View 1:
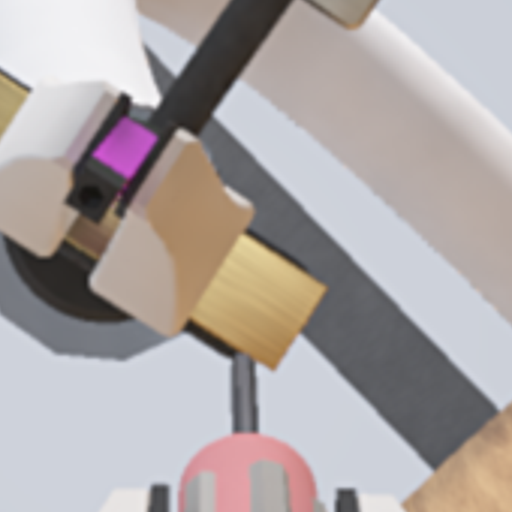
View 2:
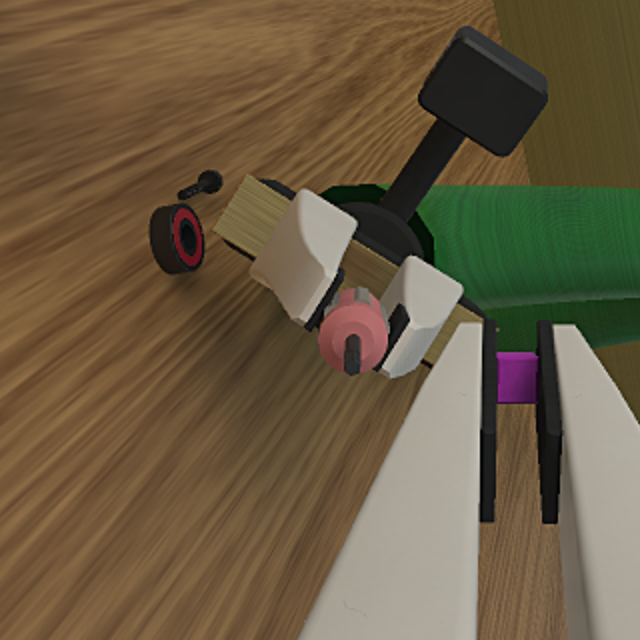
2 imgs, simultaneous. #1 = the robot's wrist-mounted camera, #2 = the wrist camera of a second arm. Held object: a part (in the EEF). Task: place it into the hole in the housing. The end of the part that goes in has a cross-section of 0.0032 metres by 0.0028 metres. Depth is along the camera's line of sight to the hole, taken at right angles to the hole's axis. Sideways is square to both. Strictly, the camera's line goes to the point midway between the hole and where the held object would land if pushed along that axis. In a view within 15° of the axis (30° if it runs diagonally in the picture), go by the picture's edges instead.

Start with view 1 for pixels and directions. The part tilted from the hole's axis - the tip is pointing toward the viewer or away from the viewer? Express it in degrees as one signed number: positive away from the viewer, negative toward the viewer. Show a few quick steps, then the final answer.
Tip at [243, 363]
30 mm back along its center line: [247, 477]
If it were straight, that would be at [198, 482]
The difference has a component of 25.2 px toward the viewer
At about 7.95 px/mm, that's 25.2 / 7.95 = 3.2 mm
Its tail end leans asin(3.2 / 30) = 6° that way, so its tip points away from the viewer
Answer: 6

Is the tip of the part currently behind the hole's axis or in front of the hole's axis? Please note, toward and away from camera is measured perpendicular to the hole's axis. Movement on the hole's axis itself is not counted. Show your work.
Tip at [243, 363], hole at [90, 197]
Gap along the axis ≈ 15.6 mm
Pushed straight in, it lands at [261, 313]
Its miss has a component of 20.4 px away from the viewer
Scale that way ≈ 6.76 px/mm
Offset = 20.4 / 6.76 = 3.0 mm
Answer: Behind

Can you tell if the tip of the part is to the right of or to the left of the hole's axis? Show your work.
Tip at [243, 363], hole at [90, 197]
Gap along the axis ≈ 15.6 mm
Pushed straight in, it lands at [261, 313]
Its miss has a component of 206.1 px to the right
Scale that way ≈ 7.42 px/mm
Offset = 206.1 / 7.42 = 27.8 mm
Answer: Right

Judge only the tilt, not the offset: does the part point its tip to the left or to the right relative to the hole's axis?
Left

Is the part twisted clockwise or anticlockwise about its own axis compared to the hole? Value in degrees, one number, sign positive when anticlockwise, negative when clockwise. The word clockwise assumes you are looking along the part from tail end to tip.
8
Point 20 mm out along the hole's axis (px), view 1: [49, 251]
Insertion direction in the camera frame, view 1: [0.22, -0.41, 0.89]
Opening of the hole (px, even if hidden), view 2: [512, 370]
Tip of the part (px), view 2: [352, 367]
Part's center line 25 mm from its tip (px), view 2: [353, 346]
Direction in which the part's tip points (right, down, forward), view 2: [0.12, 0.03, -0.99]
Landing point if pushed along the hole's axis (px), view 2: [339, 372]

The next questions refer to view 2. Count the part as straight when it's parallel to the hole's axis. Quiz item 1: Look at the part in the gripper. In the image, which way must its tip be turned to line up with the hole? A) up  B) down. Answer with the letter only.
A
